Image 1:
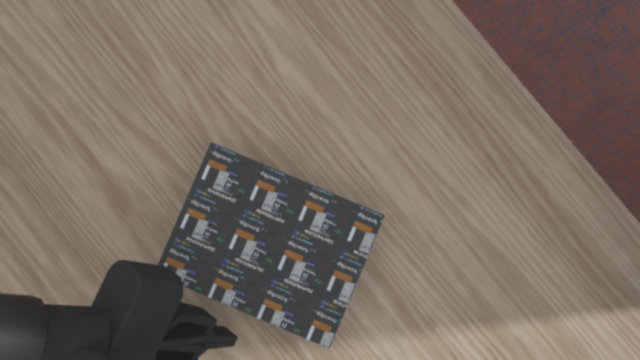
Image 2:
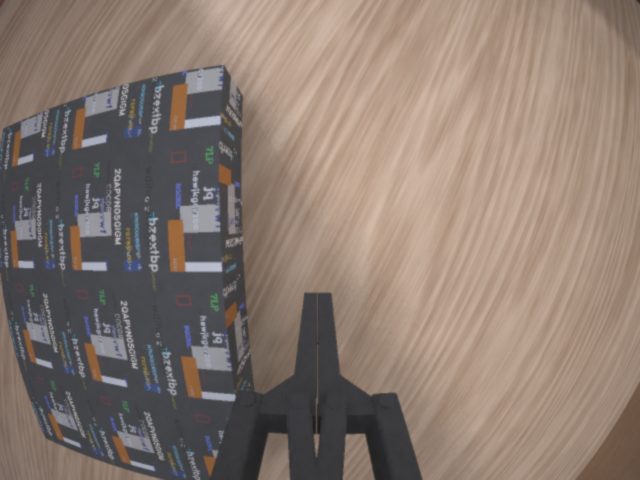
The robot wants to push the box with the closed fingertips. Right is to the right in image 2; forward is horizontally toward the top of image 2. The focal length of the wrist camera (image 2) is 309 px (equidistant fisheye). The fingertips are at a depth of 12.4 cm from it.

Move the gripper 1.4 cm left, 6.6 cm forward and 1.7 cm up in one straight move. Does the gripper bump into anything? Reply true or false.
false

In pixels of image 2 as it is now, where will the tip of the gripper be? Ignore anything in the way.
(276, 137)

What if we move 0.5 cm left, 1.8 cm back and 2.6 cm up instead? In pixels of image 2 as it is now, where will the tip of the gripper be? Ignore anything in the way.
(302, 378)

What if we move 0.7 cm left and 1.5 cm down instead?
(301, 300)
